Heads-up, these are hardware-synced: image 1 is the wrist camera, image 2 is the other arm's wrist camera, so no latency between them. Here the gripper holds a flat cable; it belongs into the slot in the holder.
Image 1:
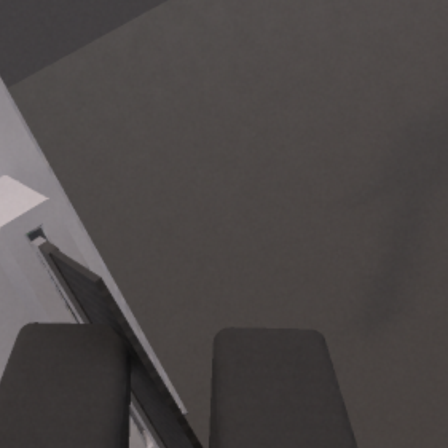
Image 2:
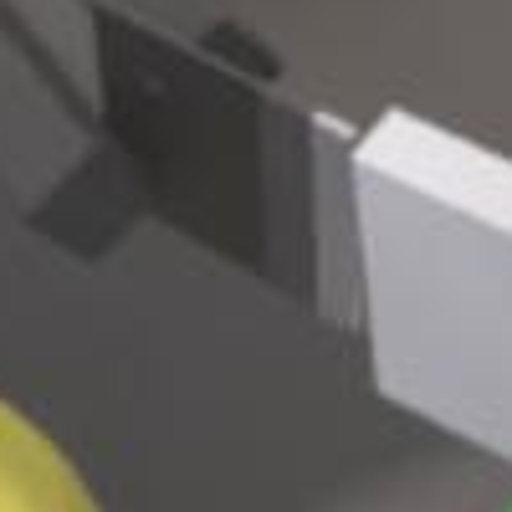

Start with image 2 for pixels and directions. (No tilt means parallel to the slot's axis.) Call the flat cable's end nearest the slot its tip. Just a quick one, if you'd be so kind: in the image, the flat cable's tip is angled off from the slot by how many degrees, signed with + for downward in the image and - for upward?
+3°

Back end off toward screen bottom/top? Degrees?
Toward screen top, 3°

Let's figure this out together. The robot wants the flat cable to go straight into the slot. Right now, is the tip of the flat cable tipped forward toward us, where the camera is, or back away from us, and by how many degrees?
Back away from us, 3 degrees.

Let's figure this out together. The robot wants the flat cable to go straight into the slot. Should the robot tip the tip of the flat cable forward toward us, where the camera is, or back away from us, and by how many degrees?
Forward toward us, 3 degrees.
